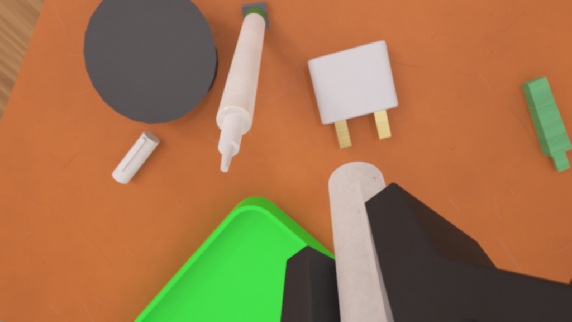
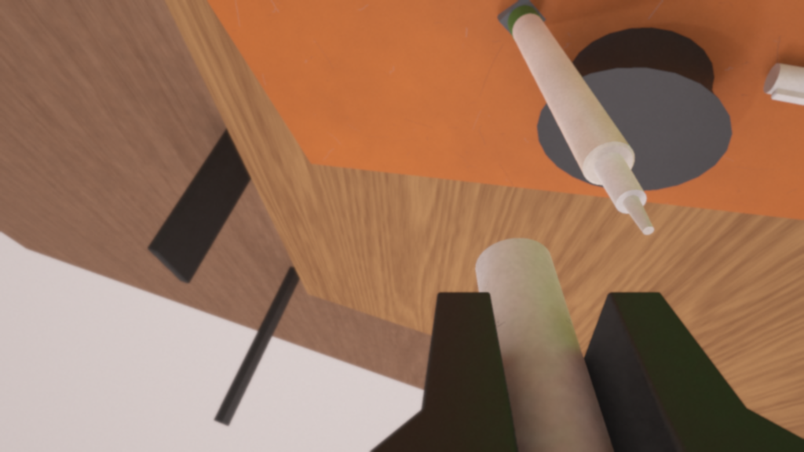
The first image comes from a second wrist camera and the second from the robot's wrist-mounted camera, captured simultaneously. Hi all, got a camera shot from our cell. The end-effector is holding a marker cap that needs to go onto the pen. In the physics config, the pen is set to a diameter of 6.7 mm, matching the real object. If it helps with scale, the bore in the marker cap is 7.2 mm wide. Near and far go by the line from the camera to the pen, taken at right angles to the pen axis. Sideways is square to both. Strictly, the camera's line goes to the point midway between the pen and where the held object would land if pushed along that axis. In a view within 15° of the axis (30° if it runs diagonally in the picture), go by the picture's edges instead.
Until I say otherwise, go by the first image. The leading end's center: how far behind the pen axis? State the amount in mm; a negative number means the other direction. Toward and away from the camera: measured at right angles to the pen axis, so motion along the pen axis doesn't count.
-17.2
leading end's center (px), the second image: [512, 264]
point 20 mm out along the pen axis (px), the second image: [696, 310]
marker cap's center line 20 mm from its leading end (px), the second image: [543, 395]
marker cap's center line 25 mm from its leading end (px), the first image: [377, 301]
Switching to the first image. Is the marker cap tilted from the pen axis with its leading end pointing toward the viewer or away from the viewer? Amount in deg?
away, 1.2 degrees
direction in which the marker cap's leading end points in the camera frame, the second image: [0.00, -0.66, 0.75]
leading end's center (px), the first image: [355, 182]
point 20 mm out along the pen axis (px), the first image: [212, 225]
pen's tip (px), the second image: [648, 230]
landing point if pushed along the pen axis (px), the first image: [341, 118]
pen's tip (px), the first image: [224, 169]
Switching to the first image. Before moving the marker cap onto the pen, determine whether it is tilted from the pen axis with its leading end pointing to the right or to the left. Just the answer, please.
right
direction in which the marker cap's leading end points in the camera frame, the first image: [0.03, -0.61, 0.79]
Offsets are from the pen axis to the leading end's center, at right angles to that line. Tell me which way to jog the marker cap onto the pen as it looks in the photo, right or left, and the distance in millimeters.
Left, 29.6 millimeters
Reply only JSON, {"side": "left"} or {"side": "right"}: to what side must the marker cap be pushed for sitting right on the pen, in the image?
{"side": "left"}
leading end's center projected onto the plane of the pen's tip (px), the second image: [490, 173]
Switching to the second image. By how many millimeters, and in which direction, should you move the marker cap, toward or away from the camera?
27.0 mm away from the camera
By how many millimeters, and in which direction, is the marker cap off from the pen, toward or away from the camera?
27.0 mm toward the camera
